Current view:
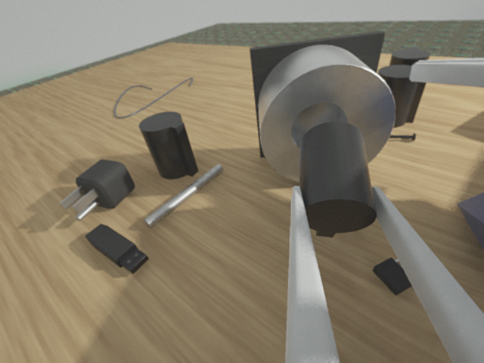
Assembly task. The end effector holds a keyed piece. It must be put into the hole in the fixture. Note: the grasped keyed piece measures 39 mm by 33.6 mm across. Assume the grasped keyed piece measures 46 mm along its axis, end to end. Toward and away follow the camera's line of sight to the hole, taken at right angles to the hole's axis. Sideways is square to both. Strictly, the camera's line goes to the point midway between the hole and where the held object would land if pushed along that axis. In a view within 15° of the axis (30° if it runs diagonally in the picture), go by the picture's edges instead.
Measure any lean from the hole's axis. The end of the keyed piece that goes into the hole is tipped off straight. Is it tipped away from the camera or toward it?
toward
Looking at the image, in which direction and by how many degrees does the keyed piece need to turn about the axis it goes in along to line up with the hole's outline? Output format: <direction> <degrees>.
counterclockwise 7
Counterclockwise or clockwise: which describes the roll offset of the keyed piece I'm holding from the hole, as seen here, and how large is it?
Clockwise, 7°.
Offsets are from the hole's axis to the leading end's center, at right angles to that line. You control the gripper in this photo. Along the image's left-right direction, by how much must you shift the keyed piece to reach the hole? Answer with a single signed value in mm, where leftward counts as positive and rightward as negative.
+2.4 mm
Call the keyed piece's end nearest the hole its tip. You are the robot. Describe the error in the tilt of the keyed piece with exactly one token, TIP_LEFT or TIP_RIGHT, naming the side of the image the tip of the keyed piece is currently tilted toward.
TIP_RIGHT
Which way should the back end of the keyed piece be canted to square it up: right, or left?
It should be canted right.
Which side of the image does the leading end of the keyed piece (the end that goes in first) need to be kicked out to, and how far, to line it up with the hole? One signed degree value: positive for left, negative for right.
14°
